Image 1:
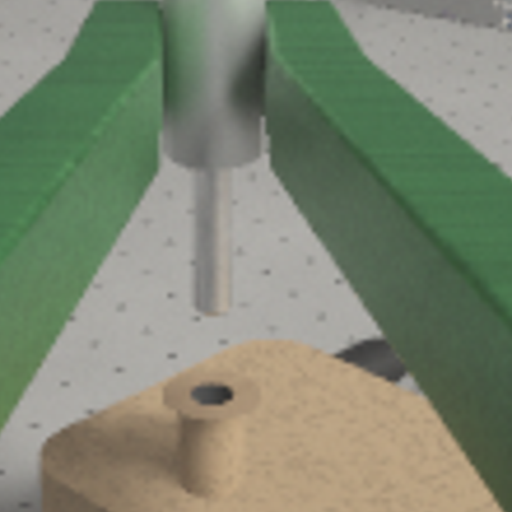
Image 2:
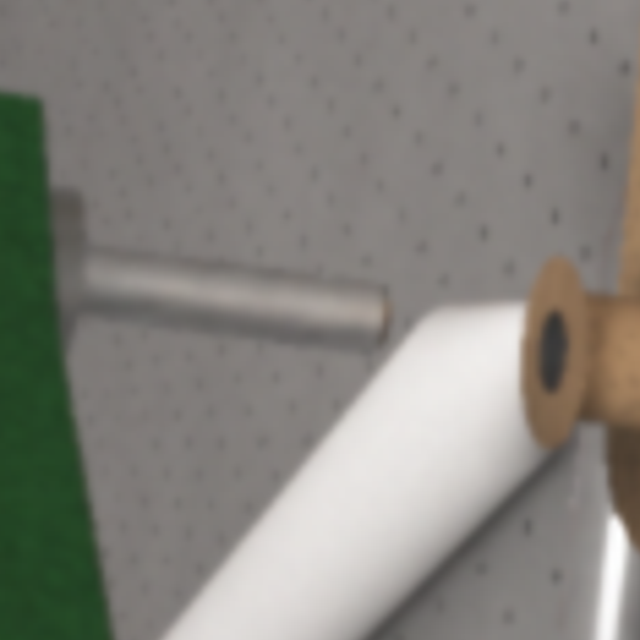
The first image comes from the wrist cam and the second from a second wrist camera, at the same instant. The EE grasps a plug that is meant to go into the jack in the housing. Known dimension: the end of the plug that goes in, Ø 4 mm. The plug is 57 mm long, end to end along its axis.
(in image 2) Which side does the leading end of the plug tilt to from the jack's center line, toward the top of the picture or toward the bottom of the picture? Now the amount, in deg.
0°
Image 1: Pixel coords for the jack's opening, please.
(211, 394)
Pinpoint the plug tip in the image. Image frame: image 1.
(212, 310)
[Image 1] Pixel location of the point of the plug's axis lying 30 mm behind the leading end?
(213, 35)
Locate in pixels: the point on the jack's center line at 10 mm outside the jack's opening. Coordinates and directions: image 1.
(212, 311)
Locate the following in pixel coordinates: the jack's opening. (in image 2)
(553, 351)
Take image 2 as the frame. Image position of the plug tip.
(382, 319)
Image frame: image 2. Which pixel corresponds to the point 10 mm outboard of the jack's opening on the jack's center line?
(380, 328)
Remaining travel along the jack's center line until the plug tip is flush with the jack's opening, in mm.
9.8 mm
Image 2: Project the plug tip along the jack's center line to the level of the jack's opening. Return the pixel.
(551, 342)
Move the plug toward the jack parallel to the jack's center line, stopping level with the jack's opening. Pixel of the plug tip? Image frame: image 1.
(212, 391)
